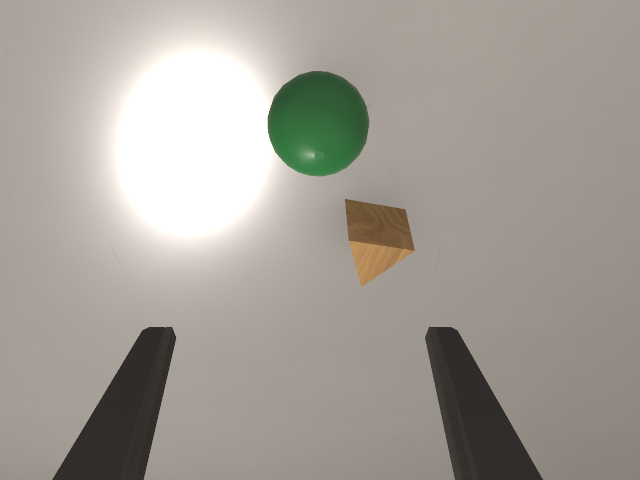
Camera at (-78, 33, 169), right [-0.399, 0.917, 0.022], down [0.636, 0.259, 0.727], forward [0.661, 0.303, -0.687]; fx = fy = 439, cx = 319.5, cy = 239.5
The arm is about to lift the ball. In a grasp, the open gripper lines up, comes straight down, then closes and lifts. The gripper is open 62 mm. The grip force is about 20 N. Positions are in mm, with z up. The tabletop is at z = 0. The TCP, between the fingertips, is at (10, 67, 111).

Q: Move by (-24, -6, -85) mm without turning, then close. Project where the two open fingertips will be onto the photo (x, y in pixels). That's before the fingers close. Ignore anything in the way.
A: (221, 71) and (404, 75)

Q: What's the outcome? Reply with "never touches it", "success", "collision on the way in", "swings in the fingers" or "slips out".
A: never touches it
